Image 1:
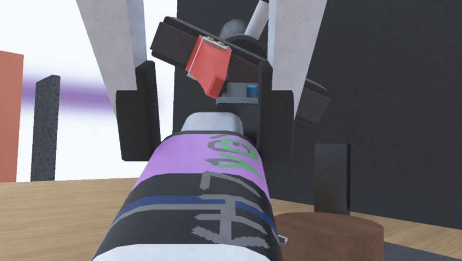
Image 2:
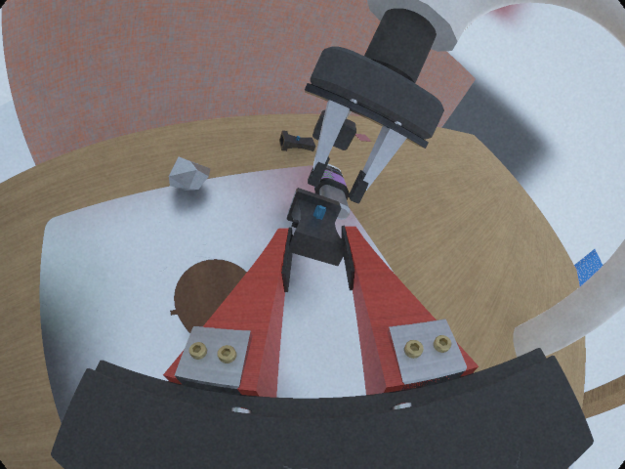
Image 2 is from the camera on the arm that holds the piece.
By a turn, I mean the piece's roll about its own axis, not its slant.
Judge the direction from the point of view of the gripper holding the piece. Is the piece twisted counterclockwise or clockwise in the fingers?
clockwise

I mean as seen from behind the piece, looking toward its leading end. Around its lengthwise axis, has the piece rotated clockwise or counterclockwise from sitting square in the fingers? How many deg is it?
23 degrees clockwise

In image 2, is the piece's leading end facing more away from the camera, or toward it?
away

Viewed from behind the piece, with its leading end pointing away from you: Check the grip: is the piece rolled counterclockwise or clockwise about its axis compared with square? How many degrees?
23 degrees clockwise

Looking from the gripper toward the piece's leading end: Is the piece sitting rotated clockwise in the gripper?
yes
